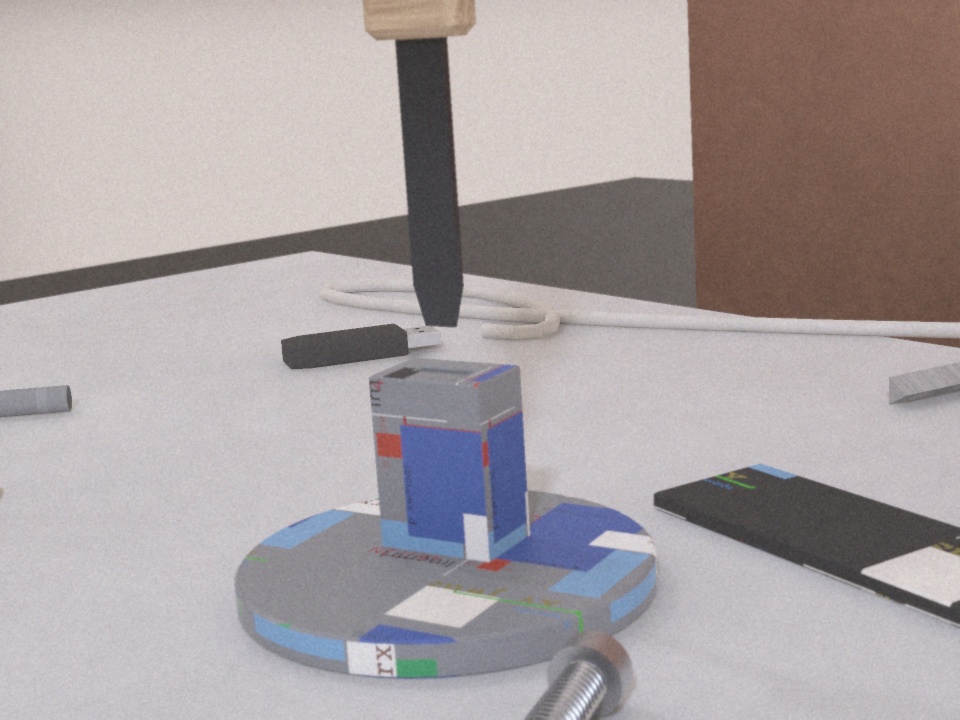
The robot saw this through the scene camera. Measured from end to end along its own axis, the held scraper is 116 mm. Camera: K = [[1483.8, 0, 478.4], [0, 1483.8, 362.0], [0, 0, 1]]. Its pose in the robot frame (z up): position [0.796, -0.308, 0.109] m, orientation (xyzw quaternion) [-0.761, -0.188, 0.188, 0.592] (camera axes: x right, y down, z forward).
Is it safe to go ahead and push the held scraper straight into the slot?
Yes. It's lined up and straight, so guide it straight in.

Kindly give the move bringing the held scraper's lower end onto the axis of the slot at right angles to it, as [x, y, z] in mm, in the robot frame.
[0.0, 0.0, 0.0]

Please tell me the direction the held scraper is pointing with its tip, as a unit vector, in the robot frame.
[0.00, 0.00, -1.00]

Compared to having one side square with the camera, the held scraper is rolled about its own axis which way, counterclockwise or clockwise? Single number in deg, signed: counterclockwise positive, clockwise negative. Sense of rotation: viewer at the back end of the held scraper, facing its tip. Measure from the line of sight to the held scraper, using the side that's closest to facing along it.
-33

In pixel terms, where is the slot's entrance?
(444, 370)

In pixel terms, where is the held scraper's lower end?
(441, 326)

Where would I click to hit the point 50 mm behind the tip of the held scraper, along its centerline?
(422, 63)

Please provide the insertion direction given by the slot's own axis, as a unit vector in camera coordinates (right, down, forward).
[0.06, 0.97, 0.23]

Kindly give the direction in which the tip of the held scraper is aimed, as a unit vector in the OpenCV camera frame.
[0.06, 0.97, 0.23]

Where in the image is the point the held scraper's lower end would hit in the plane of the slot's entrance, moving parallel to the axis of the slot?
(444, 370)

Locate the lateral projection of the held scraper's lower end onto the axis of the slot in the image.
(441, 326)

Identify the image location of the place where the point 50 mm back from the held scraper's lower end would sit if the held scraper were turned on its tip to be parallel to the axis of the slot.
(422, 63)
